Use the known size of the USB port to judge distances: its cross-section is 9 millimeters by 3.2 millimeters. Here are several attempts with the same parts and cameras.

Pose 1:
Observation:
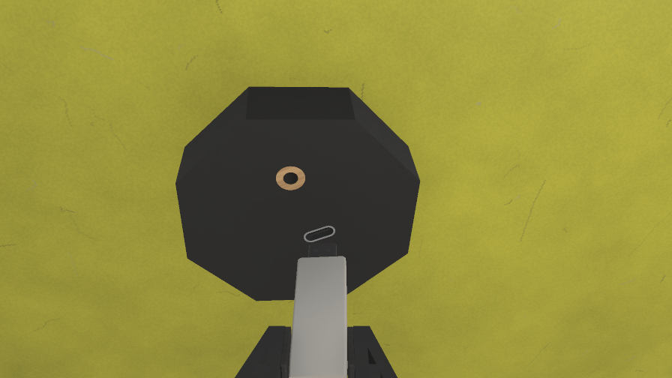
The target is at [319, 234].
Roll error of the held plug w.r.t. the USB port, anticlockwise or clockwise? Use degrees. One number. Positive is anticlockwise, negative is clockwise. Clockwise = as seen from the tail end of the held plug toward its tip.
-16
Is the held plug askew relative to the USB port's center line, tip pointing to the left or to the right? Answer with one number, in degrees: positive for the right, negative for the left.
5
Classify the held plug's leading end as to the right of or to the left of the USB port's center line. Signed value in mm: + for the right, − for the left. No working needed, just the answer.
0.7
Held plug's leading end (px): [322, 245]

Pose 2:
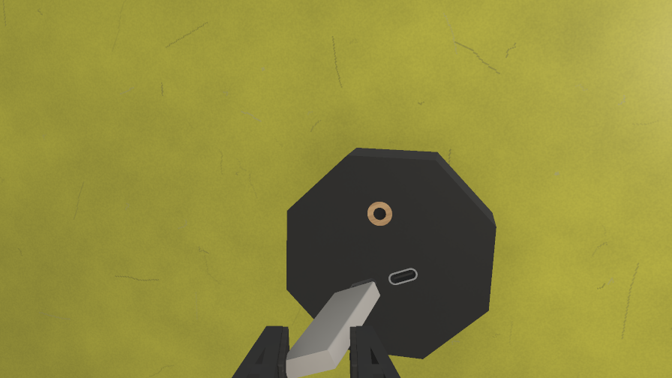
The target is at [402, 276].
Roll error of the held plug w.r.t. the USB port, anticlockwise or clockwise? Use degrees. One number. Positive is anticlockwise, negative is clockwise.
3
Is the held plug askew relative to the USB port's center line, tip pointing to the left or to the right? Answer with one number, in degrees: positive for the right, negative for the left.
6
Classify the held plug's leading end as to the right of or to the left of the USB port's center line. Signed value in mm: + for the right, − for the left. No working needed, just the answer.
-11.1
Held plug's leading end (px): [364, 284]

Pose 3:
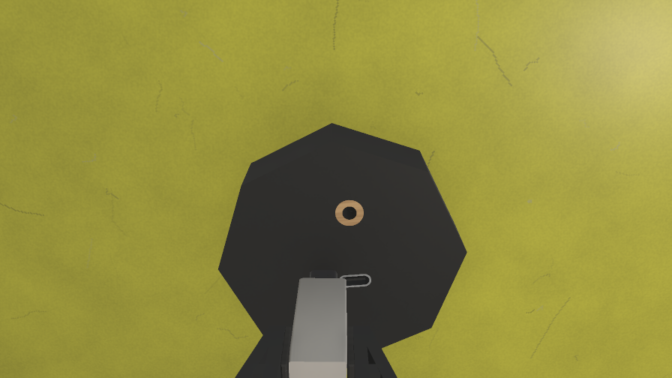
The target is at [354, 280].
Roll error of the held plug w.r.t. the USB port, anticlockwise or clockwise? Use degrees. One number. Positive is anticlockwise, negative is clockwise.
-5
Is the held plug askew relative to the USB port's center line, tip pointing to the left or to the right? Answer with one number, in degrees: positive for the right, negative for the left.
0
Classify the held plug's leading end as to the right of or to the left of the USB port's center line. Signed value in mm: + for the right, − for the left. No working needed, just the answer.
-9.7
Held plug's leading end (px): [323, 273]

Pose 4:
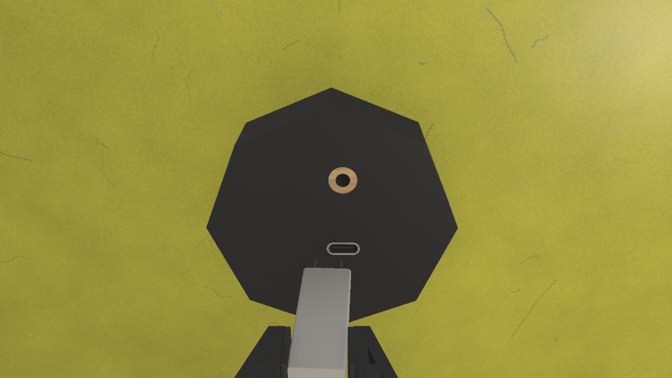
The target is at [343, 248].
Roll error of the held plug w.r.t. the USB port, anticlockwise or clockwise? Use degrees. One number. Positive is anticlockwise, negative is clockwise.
-1
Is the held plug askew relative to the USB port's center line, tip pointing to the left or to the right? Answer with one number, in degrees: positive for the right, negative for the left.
2
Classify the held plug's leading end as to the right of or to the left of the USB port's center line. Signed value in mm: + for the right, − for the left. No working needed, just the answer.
-4.2
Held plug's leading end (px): [328, 260]

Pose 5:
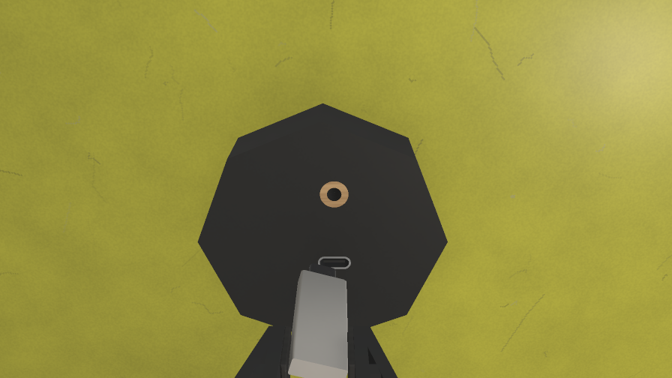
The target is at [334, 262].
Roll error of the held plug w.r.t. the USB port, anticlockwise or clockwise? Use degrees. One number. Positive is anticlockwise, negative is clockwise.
-16
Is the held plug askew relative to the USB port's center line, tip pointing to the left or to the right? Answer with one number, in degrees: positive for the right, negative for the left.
0
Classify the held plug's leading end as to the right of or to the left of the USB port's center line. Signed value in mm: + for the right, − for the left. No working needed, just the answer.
-3.5
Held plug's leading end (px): [322, 268]

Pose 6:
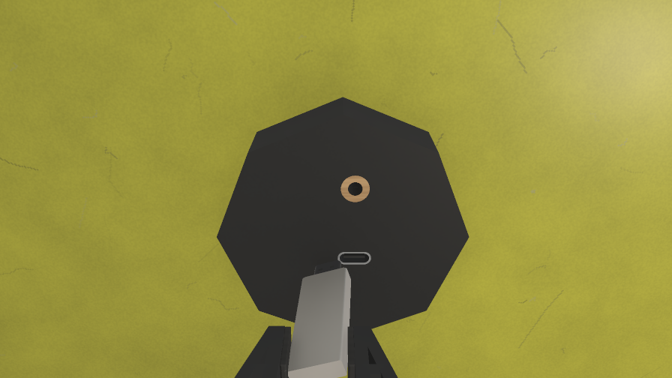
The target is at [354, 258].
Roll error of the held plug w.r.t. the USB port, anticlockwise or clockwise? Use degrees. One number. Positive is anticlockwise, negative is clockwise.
18
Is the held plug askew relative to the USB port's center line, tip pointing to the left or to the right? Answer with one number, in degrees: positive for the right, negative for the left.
2
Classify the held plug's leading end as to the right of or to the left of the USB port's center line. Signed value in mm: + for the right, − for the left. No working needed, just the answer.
-8.1
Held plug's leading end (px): [328, 265]

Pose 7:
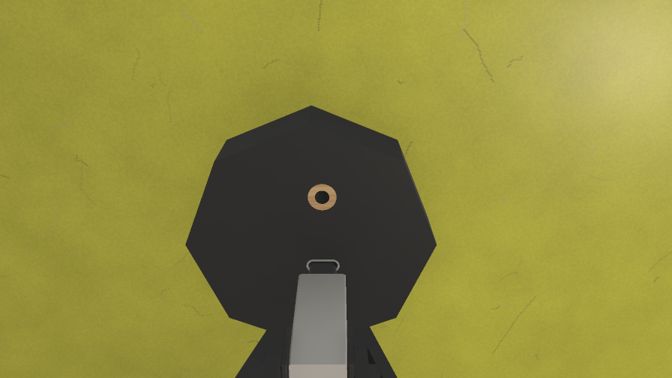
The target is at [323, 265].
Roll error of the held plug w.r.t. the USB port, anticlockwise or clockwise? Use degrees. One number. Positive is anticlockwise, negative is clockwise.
0
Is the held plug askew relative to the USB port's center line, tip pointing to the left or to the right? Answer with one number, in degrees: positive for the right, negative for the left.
0
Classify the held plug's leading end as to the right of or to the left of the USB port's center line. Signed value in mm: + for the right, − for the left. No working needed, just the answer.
0.0
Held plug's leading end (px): [322, 267]
